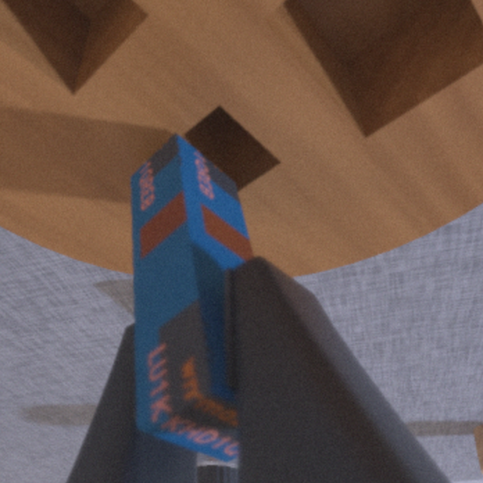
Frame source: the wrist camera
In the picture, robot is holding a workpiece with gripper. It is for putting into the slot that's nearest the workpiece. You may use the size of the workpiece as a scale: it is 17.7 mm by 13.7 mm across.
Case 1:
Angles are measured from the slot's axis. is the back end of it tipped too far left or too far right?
right
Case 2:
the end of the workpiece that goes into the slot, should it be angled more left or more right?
right
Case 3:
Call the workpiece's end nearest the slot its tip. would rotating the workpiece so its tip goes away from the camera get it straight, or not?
no
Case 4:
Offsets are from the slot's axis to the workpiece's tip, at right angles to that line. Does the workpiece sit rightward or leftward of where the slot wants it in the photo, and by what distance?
Leftward, 8 mm
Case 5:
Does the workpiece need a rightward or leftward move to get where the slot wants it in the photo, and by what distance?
Rightward, 8 mm
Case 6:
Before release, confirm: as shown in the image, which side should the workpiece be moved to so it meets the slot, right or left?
Right
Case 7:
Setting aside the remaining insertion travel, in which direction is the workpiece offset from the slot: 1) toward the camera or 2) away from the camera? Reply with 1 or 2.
2
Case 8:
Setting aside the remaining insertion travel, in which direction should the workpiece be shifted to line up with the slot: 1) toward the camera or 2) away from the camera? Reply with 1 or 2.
1
